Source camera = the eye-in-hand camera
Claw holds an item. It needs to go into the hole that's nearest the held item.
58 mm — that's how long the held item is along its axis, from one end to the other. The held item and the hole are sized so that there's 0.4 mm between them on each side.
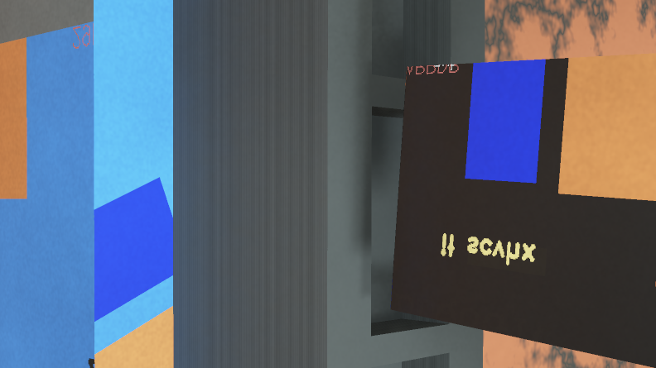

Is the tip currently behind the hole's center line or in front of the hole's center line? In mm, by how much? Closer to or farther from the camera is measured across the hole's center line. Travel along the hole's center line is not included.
In front, 5.9 mm
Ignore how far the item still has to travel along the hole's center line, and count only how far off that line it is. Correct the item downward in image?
Yes
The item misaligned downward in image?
No
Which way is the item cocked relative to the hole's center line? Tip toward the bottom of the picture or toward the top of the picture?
Up
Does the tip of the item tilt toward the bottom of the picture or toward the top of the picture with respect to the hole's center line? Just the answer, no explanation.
Up
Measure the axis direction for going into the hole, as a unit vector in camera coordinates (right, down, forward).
[-0.69, -0.02, 0.72]
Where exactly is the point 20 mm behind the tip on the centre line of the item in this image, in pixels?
(560, 200)
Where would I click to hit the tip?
(440, 190)
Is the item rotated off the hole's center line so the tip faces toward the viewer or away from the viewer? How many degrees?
Away, 6°
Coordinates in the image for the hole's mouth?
(412, 220)
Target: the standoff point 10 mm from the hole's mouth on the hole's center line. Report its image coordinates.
(467, 221)
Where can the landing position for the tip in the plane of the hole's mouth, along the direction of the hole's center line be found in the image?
(388, 190)
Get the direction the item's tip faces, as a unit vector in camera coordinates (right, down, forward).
[-0.62, -0.09, 0.78]
